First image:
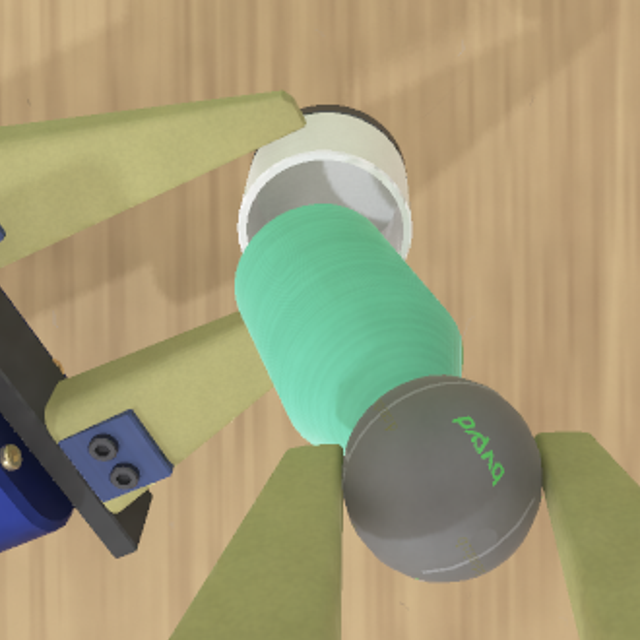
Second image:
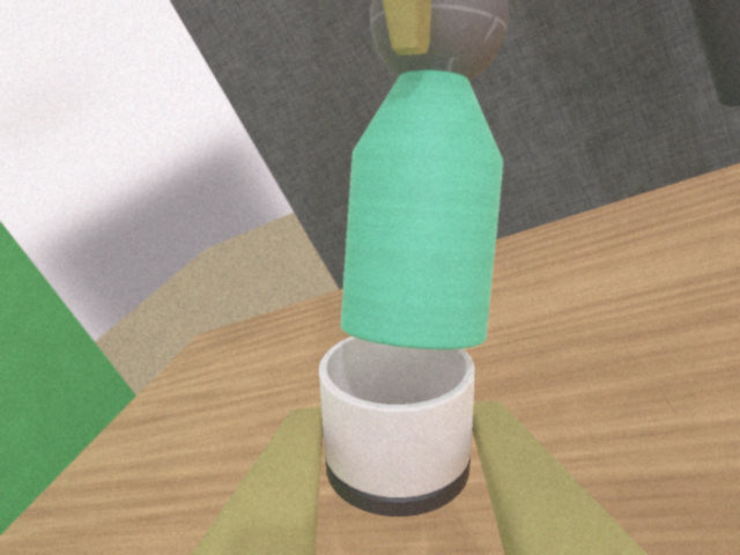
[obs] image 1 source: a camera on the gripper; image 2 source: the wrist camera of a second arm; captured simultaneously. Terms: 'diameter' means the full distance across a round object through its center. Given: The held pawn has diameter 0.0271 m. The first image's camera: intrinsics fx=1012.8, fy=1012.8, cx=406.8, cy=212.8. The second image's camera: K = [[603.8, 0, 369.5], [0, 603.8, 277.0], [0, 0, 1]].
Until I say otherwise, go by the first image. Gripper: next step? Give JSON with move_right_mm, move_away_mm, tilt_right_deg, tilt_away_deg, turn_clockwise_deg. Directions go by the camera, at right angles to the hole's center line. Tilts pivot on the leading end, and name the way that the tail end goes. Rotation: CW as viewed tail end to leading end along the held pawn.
{"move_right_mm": 1.5, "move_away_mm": -4.3, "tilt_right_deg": -18, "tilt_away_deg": 4, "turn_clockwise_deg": 0}
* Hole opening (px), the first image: (325, 232)
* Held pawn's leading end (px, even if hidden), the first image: (313, 276)
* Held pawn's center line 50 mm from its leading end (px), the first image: (421, 444)
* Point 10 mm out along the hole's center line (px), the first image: (323, 259)
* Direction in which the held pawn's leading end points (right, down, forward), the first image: [-0.35, -0.37, 0.86]
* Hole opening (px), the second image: (396, 363)
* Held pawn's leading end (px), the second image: (412, 333)
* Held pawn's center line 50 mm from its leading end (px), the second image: (435, 58)
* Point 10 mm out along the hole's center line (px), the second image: (395, 318)
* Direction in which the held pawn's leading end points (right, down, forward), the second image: [-0.07, 0.99, 0.10]
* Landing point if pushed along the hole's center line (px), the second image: (412, 372)
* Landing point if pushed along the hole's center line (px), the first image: (315, 253)
